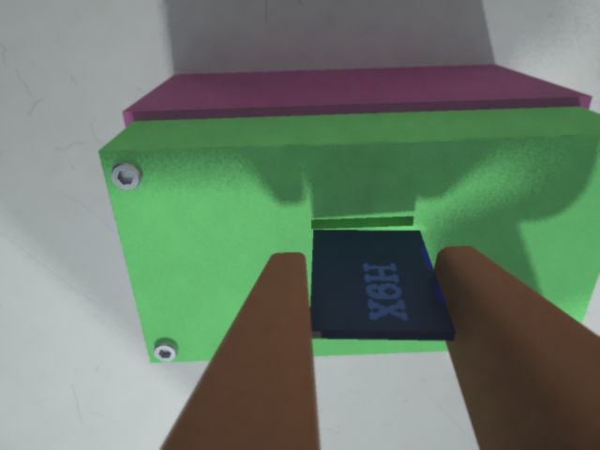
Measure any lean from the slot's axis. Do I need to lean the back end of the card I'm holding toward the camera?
Yes.
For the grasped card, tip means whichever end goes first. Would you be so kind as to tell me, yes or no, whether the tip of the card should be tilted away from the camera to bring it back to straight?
Yes
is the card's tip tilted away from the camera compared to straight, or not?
no
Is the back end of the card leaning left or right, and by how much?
Left, 5°
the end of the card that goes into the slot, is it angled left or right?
right
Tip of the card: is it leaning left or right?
Right.
